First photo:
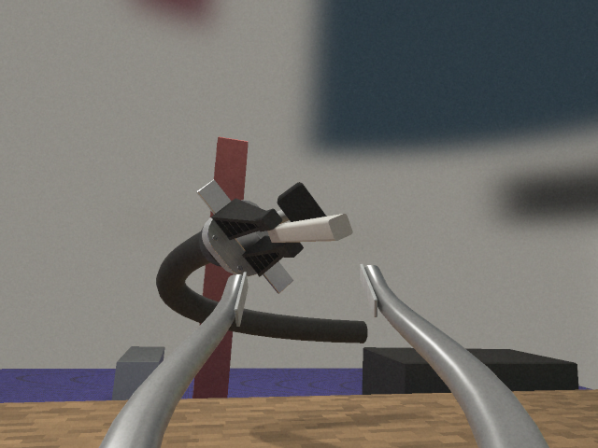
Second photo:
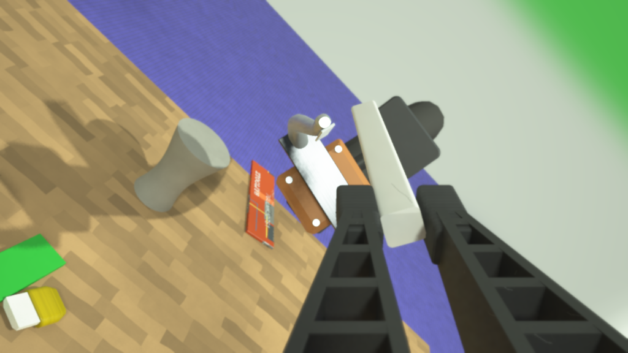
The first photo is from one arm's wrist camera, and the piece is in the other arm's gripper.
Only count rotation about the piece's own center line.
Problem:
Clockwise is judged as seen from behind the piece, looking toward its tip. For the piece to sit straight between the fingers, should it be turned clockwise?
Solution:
yes

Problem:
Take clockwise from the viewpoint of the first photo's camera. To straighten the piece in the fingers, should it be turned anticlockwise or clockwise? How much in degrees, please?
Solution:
anticlockwise, 18°

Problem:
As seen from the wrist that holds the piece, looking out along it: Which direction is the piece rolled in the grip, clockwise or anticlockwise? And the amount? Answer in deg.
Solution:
anticlockwise, 18°
